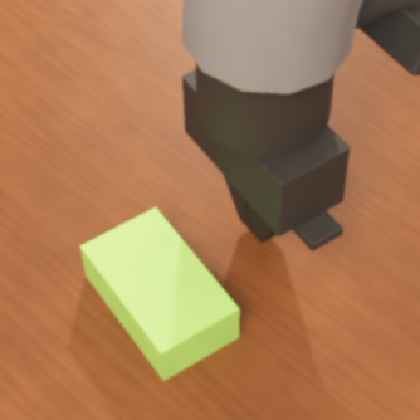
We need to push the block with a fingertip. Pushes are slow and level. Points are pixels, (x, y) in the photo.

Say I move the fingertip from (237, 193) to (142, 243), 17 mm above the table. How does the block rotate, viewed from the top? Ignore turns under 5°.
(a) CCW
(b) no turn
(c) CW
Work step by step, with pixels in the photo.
In the photo, it goes mostly left.
The center of mass is at (159, 291).
The push's line passes above the center of mass.
Pushing left, above the center of mass, turns it counterclockwise.
Answer: a
